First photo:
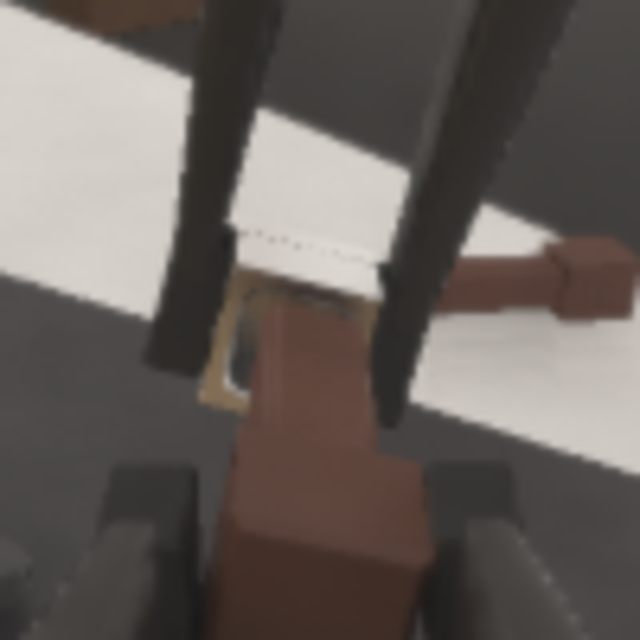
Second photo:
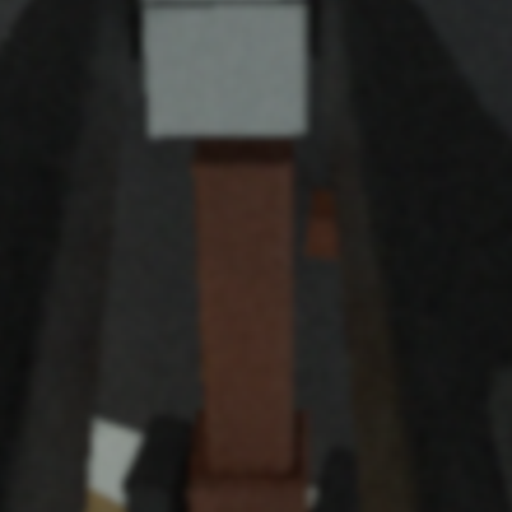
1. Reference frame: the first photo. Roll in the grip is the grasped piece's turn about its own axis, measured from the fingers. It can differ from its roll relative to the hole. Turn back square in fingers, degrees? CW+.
-14°
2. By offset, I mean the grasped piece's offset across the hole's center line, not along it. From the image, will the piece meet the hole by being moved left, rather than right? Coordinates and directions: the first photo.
Yes
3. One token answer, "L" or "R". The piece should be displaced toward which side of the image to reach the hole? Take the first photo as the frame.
L
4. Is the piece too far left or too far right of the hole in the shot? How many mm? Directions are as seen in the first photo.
Right, 2.1 mm
